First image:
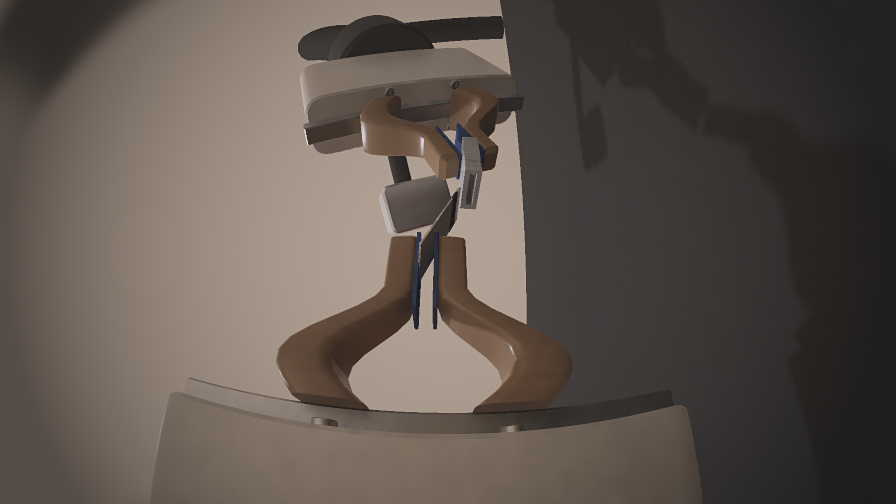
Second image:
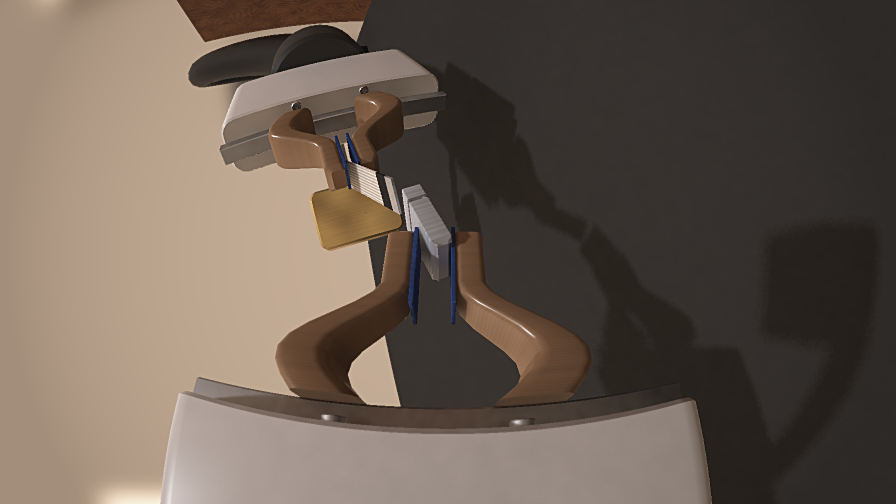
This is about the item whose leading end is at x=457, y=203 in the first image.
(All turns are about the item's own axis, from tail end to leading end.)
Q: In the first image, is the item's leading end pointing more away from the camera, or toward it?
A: away
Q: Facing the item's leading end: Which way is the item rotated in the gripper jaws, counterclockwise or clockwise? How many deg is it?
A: counterclockwise, 4 degrees
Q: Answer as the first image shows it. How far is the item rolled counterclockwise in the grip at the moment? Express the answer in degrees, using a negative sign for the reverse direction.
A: -4
